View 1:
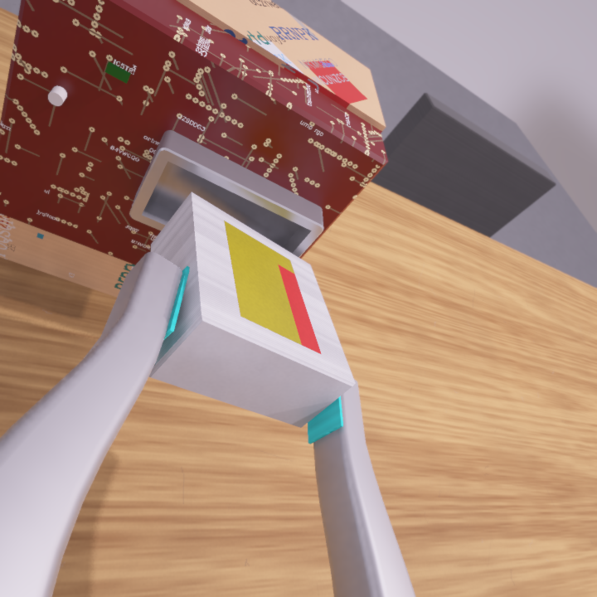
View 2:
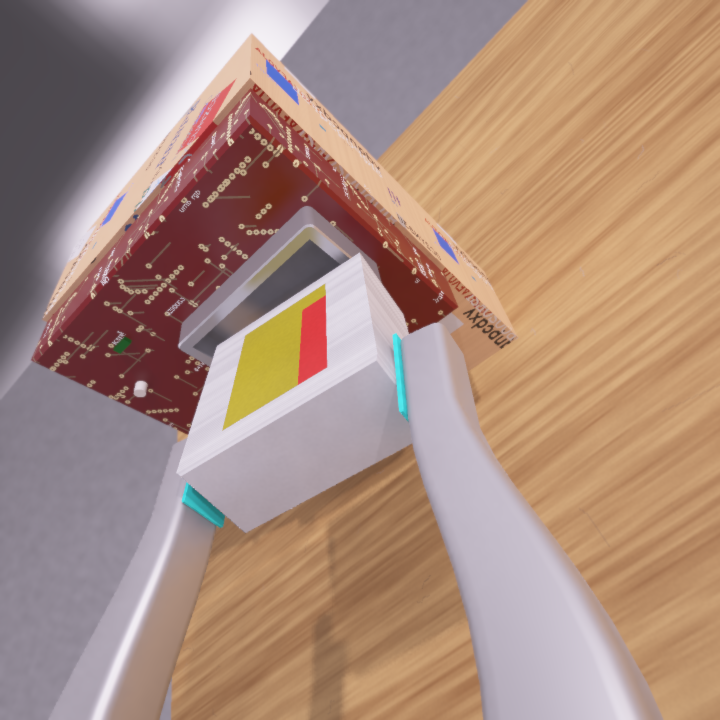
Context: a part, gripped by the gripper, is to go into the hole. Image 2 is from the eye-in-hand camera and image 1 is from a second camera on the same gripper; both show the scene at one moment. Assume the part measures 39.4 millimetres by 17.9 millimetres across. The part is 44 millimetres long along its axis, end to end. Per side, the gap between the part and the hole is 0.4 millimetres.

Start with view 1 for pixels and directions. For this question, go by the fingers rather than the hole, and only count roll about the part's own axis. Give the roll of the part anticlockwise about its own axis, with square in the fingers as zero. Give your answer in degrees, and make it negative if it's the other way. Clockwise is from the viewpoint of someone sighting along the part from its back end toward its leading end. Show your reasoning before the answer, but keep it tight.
Across its leading end, its midline runs from (216, 274) to (254, 232)
Square in the fingers, that would run from (216, 273) to (255, 232)
So it's rolled about 2° anticlockwise
Final answer: 2

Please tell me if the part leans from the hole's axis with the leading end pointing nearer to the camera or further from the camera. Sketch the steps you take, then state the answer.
Leading end at (235, 253)
30 mm back along its center line: (250, 333)
If it were straight, that would be at (225, 346)
The difference has a component of 12.2 px nearer to the camera
At about 2.64 px/mm, that's 12.2 / 2.64 = 4.6 mm
Its back end leans asin(4.6 / 30) = 9° that way, so its leading end points further from the camera
Final answer: Further

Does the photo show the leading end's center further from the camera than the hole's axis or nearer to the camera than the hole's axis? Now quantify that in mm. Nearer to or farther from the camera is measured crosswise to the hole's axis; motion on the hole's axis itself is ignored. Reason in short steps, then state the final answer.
View 1: leading end at (235, 253), hole at (228, 223)
View 2: leading end at (309, 329), hole at (278, 318)
Let g be the gap along the axis, d the offset away from view 1's camera, and s the offset to the right in view 1
s ≈ 2.8 mm
In view 1 it looks 7.8 mm out along the axis: 0.65 g + 0.76 d - 0.01 s = 7.8
In view 2 it looks 6.9 mm across the axis (right is positive): 0.93 d + 0.37 s = 6.9
Solving: g = 4.7 mm, d = 6.3 mm
Final answer: Further, 6.3 mm

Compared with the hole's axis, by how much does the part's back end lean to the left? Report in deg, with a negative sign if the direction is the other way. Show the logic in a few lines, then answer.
Leading end at (235, 253)
30 mm back along its center line: (250, 333)
If it were straight, that would be at (225, 346)
The difference has a component of 22.6 px to the right
At about 4.53 px/mm, that's 22.6 / 4.53 = 5.0 mm
Its back end leans asin(5.0 / 30) = 10° that way, so its leading end points to the left
Final answer: -10

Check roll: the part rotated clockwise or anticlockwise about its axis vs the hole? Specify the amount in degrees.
Clockwise, 10°

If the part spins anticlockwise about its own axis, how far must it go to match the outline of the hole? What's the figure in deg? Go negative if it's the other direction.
10
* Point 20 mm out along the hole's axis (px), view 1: (221, 278)
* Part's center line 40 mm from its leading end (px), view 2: (305, 440)
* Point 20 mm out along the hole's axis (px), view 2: (280, 378)
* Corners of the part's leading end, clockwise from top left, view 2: (221, 345), (358, 255), (398, 312), (266, 393)
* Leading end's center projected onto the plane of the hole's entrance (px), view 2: (308, 316)
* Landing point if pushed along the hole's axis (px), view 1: (236, 242)

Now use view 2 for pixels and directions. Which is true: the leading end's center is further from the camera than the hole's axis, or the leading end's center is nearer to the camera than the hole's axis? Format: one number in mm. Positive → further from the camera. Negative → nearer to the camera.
0.1

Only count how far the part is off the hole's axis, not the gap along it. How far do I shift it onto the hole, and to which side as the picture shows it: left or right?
6.9 mm to the left

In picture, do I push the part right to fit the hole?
No
